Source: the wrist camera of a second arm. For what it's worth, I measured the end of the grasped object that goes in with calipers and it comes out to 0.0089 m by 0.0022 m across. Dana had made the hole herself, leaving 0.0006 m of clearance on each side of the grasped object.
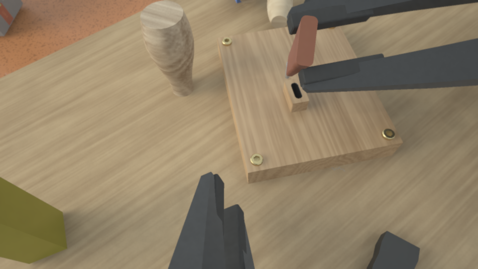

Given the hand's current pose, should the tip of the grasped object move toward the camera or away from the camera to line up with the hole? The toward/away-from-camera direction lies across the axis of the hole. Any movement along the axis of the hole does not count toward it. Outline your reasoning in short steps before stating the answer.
Tip at (287, 70), hole at (296, 90)
Gap along the axis ≈ 9.1 mm
Pushed straight in, it lands at (285, 82)
Its miss has a component of 6.6 px away from the camera
Scale that way ≈ 1.48 px/mm
Offset = 6.6 / 1.48 = 4.5 mm
=> Toward

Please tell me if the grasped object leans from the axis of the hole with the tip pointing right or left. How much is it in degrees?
9° left

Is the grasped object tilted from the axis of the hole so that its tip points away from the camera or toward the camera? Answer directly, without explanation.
Away

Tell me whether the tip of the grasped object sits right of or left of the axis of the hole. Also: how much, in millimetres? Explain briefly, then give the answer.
Tip at (287, 70), hole at (296, 90)
Gap along the axis ≈ 9.1 mm
Pushed straight in, it lands at (285, 82)
Its miss has a component of 12.0 px left
Scale that way ≈ 1.92 px/mm
Offset = 12.0 / 1.92 = 6.2 mm
=> 6.2 mm left

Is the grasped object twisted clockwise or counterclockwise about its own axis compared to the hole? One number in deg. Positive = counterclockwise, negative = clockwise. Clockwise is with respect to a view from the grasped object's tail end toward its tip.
-19

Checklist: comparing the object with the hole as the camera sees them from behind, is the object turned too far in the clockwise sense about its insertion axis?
Yes

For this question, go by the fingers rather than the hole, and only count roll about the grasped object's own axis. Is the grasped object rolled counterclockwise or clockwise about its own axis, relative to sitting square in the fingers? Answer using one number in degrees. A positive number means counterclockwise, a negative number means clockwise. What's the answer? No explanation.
-19
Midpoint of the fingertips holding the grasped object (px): (295, 51)
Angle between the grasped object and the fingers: 90°
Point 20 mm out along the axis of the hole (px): (302, 63)
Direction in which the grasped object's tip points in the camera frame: [-0.03, 0.08, 1.00]
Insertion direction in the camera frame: [0.03, 0.51, 0.86]
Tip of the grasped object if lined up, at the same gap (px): (298, 78)
